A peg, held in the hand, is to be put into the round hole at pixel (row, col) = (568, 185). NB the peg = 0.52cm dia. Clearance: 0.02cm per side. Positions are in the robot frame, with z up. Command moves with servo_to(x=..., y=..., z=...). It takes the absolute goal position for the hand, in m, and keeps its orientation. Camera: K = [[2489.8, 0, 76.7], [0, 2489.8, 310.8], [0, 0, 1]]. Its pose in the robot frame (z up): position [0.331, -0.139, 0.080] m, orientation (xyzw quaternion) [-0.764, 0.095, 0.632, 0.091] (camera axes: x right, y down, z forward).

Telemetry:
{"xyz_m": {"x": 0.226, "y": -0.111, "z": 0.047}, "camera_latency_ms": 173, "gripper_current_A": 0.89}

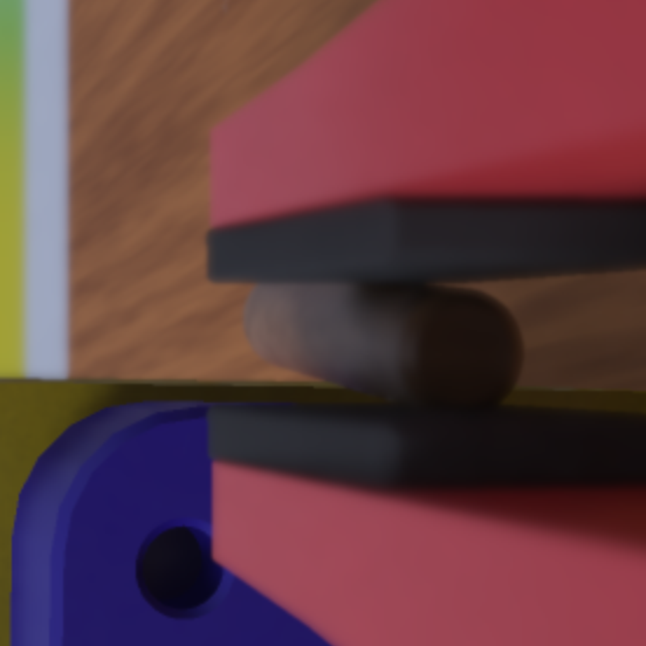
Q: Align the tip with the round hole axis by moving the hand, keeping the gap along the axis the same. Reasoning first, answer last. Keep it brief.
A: Now at {"x": 0.226, "y": -0.111, "z": 0.047}
Move by {"x": -0.004, "y": -0.016, "z": -0.003}
x: 0.226 - 0.004 = 0.222
y: -0.111 - 0.016 = -0.127
z: 0.047 - 0.003 = 0.044
Answer: servo_to(x=0.222, y=-0.127, z=0.044)
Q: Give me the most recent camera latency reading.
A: 173 ms
